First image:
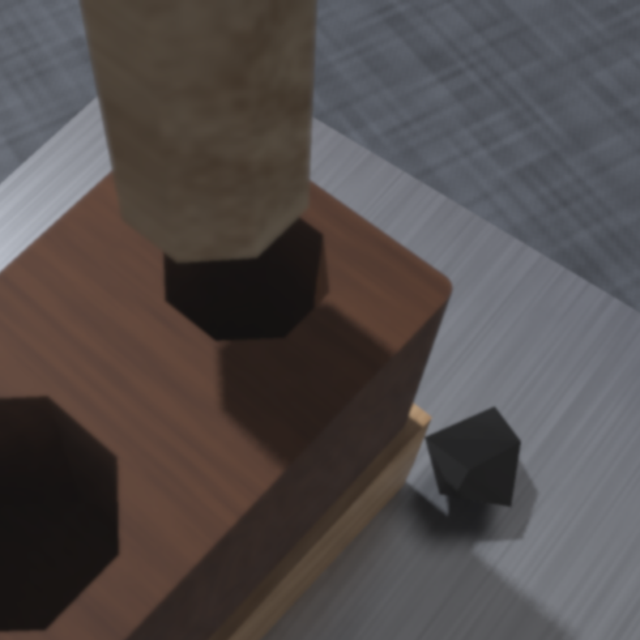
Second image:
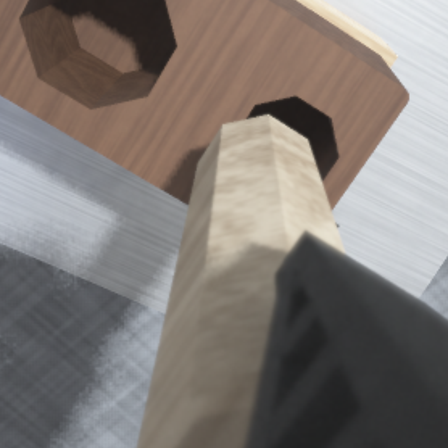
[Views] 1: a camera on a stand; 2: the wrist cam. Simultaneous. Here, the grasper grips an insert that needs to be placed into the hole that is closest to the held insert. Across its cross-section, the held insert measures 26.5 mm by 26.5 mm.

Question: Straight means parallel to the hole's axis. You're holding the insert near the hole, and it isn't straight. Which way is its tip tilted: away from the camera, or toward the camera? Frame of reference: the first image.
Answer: toward
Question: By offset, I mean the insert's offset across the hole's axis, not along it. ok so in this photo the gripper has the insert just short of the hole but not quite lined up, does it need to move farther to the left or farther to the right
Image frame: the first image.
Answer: farther to the right
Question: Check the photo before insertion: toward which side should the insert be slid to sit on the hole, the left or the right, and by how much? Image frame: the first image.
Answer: The right, 5.1 mm
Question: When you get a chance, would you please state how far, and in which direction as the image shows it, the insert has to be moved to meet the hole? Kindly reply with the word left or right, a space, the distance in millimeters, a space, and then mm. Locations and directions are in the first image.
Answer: right 5.1 mm
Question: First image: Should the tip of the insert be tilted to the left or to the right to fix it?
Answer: The tip should be tilted to the left.
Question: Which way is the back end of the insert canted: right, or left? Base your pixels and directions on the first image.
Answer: It's canted left.
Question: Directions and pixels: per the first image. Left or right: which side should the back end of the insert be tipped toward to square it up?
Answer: Right
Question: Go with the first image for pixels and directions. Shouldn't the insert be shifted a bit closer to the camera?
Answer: No
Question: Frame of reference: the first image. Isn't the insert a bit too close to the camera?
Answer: Yes
